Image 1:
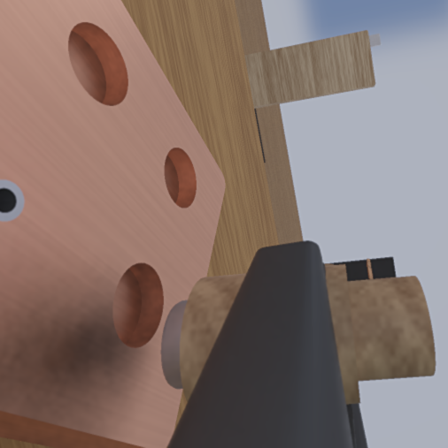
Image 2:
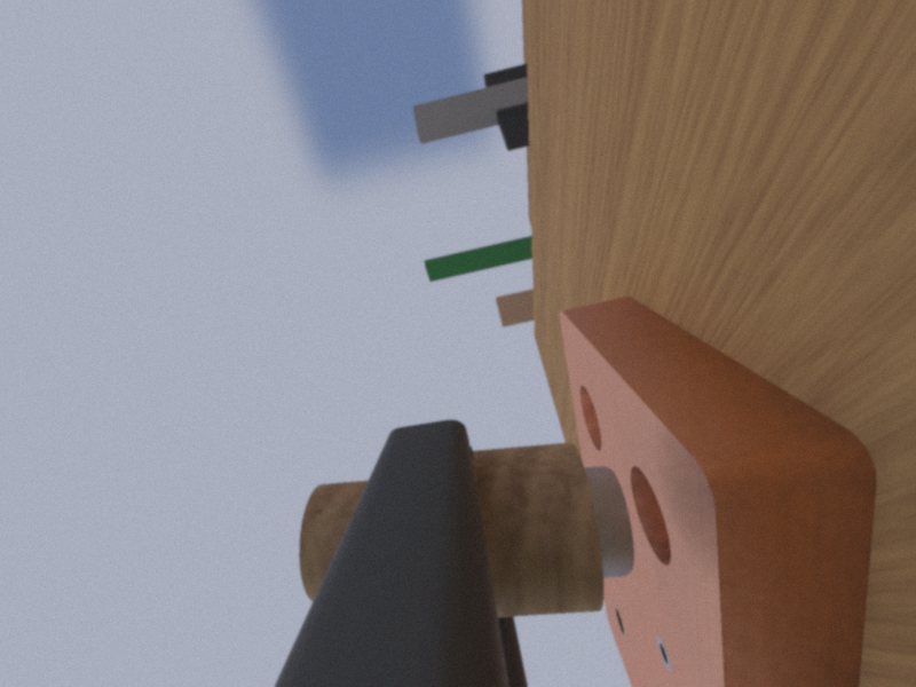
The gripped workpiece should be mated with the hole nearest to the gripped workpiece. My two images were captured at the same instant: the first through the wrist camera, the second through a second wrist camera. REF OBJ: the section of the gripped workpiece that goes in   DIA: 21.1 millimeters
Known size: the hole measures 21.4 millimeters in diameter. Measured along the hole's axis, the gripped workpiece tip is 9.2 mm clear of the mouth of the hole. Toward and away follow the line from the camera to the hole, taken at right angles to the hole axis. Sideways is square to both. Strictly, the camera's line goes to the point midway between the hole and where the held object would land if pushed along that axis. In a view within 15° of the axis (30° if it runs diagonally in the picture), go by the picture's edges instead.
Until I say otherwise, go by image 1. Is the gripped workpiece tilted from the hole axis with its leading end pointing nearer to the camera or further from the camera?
nearer

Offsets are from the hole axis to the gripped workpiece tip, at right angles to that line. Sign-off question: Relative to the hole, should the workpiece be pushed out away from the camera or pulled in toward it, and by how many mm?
In toward the camera, 4.1 mm

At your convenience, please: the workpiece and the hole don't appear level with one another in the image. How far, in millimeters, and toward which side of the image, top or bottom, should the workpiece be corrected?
Toward the top, 10.5 mm

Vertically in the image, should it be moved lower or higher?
Higher

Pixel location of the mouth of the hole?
(140, 303)

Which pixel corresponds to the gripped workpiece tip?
(178, 343)

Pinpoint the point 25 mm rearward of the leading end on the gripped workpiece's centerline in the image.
(273, 335)

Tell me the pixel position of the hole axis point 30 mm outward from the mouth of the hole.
(248, 293)

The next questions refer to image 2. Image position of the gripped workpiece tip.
(617, 518)

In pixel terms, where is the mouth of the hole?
(648, 513)

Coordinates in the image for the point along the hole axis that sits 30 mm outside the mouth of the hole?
(519, 538)

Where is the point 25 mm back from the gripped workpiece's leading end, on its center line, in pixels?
(496, 527)

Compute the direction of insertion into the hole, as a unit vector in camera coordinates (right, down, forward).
[0.98, -0.21, -0.06]

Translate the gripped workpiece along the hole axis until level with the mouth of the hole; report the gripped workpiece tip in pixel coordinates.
(662, 510)

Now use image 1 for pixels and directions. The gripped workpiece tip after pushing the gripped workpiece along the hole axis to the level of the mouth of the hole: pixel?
(147, 345)

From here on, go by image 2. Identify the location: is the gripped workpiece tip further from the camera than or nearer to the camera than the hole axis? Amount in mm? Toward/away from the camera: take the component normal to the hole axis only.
11.3 mm nearer

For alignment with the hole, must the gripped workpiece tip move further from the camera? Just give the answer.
yes
